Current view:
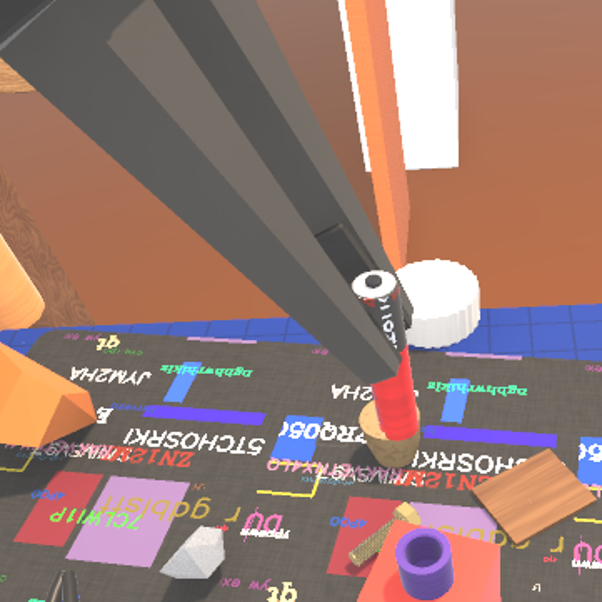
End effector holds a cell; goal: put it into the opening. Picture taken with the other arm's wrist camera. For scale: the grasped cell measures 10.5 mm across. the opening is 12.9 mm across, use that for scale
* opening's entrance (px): (423, 550)
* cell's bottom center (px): (399, 427)
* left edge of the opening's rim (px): (404, 553)
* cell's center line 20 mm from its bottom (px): (389, 369)
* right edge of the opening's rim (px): (441, 547)
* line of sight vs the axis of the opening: 34°
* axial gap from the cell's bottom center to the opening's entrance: 60 mm
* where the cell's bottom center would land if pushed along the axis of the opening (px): (421, 551)
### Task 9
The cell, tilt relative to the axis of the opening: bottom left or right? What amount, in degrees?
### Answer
0°
